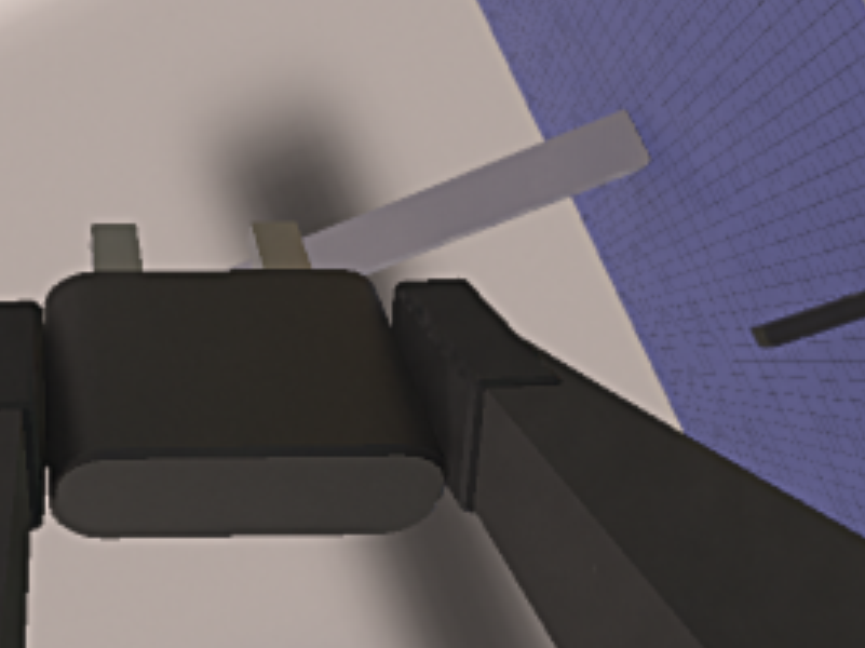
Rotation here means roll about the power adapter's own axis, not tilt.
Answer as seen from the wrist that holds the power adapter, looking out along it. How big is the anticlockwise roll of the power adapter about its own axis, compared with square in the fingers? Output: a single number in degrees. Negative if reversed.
-4
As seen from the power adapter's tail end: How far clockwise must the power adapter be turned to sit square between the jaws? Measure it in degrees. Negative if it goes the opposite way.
-4
